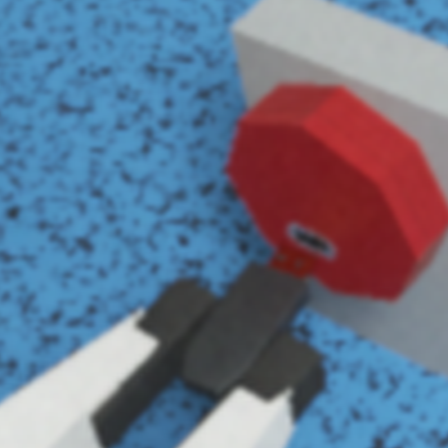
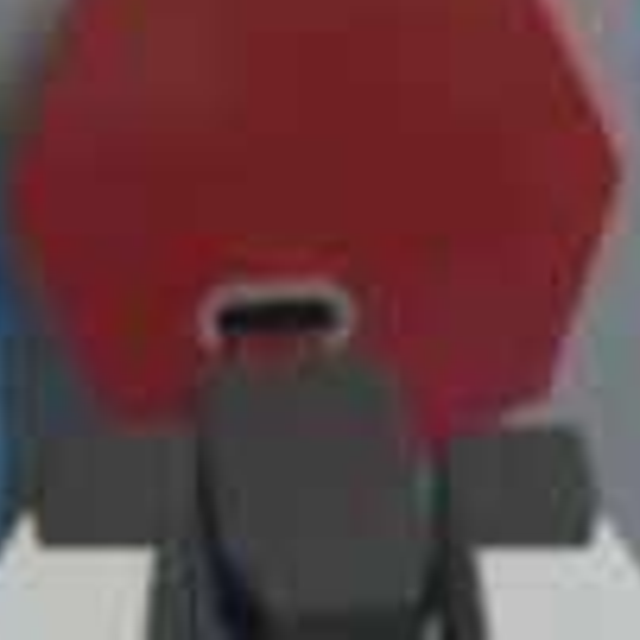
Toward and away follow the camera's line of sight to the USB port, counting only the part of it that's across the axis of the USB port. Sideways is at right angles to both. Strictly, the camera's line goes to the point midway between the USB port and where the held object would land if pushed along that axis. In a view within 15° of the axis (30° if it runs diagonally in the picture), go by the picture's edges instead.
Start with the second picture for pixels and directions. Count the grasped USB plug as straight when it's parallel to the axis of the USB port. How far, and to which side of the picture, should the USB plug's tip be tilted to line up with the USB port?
7° to the right
